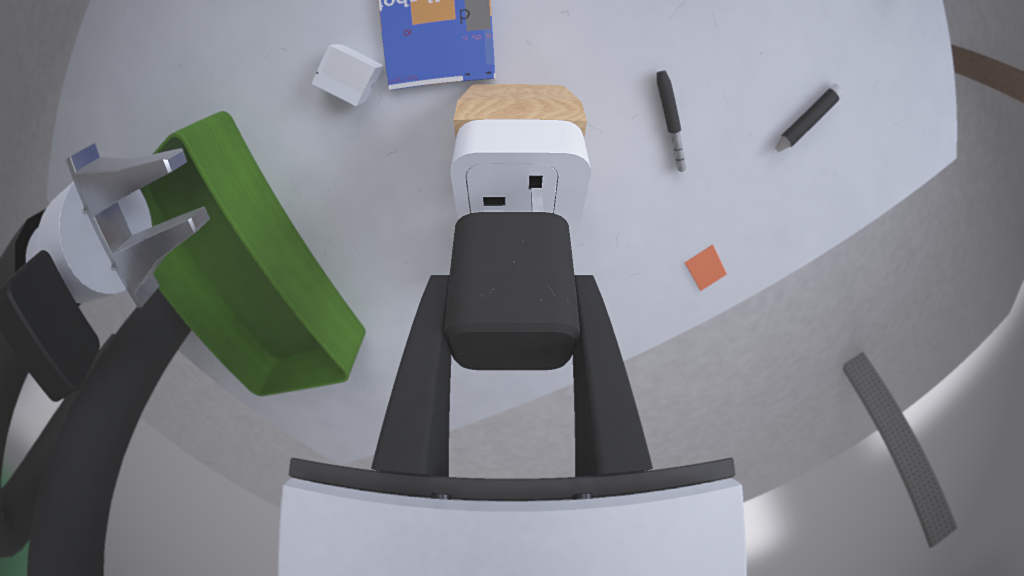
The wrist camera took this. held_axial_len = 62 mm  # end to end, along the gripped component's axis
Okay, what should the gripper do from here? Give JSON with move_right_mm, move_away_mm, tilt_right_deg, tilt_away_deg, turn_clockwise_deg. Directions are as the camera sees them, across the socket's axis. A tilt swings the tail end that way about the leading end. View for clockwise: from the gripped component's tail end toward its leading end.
{"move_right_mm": 0.0, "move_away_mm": 0.0, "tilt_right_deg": 0, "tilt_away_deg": 0, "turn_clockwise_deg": 0}
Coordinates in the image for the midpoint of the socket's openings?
(511, 201)
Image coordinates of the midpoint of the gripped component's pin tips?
(511, 211)
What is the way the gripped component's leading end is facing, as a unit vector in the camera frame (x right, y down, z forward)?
[0.00, -0.85, 0.52]
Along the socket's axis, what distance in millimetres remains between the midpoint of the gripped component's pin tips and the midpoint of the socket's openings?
6 mm
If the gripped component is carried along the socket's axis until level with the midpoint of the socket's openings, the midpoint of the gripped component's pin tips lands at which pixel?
(512, 201)
